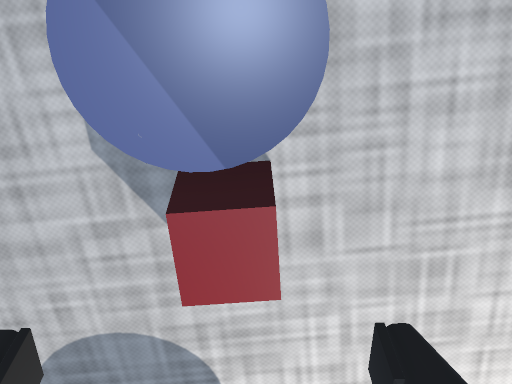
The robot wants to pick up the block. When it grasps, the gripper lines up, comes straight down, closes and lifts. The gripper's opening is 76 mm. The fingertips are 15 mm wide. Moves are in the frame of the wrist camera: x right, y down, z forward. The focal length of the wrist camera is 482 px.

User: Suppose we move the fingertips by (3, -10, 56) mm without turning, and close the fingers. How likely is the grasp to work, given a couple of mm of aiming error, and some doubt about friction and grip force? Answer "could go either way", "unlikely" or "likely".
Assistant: unlikely
